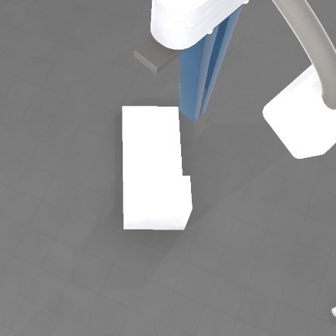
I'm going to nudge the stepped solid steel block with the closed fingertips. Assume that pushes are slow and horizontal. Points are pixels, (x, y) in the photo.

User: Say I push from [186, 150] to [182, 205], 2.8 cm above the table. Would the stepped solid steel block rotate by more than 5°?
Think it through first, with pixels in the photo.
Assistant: In the photo, it goes mostly down.
The center of mass is at [153, 182].
The push's line passes right of the center of mass.
Pushing down, right of the center of mass, turns it clockwise.
Answer: Yes.
